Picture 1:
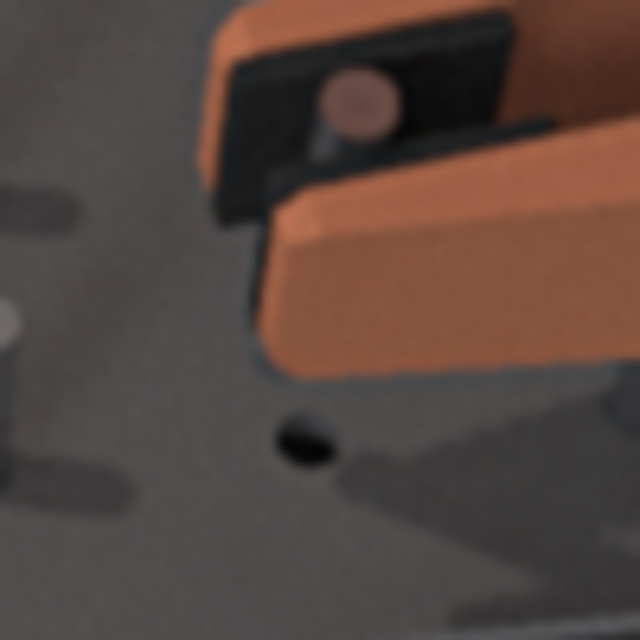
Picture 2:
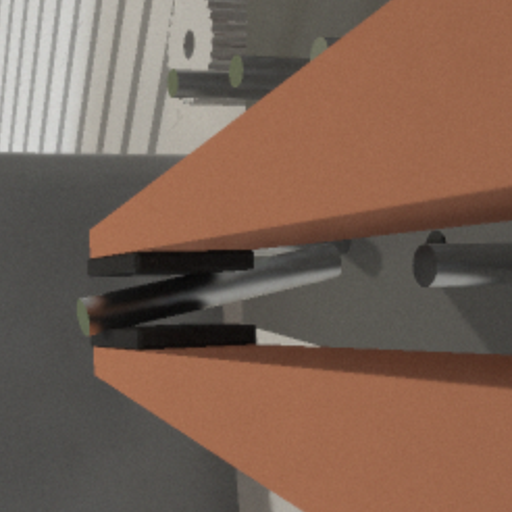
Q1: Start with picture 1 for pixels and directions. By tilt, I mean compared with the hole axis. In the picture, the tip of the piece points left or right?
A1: left
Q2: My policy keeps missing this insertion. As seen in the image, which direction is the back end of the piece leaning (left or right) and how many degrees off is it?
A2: Right, 3 degrees
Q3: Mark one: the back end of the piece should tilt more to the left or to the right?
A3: left
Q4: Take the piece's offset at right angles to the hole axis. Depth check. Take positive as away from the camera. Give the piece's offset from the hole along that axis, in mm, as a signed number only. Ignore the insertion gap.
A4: -2.6
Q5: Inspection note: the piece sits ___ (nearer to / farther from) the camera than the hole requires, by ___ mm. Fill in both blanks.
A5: Nearer to, 2.6 mm
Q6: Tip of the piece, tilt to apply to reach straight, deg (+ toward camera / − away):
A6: 10°
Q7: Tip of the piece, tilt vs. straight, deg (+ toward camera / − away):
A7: -10°
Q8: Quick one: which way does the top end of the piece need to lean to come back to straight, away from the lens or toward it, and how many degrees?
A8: Away from the lens, 10°
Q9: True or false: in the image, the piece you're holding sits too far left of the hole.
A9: True
